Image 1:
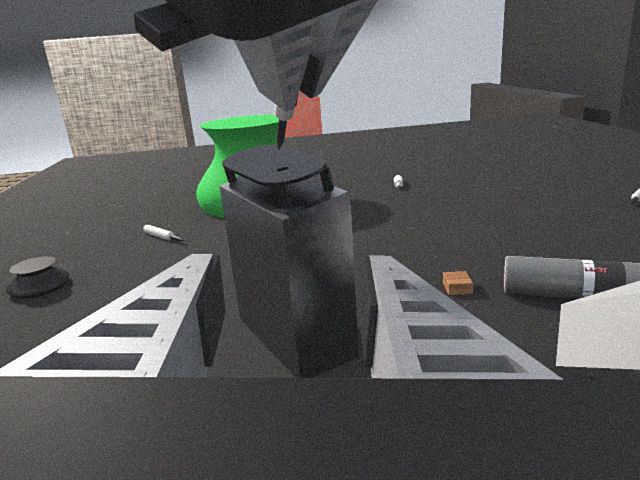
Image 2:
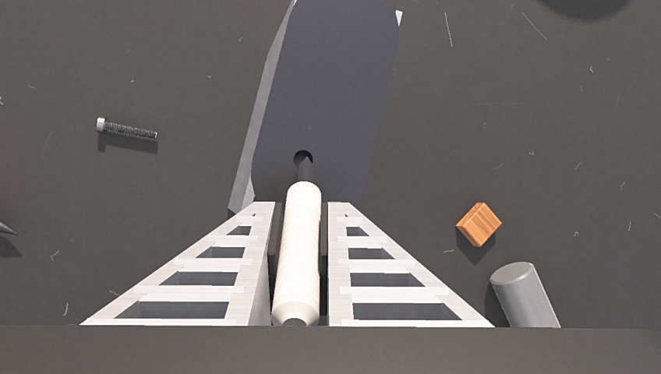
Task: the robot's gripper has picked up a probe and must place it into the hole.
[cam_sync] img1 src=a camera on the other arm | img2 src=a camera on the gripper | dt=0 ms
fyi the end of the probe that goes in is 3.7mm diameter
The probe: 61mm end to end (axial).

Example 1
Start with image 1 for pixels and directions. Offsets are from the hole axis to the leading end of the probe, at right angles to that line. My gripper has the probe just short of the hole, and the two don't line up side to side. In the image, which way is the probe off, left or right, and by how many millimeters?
Right, 0.8 mm
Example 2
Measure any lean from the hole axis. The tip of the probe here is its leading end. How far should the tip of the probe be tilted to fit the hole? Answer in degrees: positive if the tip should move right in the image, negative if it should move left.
+16°
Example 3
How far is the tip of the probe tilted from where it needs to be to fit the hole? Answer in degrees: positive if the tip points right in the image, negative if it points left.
-16°
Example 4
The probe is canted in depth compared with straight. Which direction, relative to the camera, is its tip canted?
Away from the camera
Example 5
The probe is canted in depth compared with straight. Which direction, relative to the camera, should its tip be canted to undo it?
Toward the camera
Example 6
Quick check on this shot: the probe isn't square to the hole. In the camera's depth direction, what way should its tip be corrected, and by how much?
Toward the camera, 30°
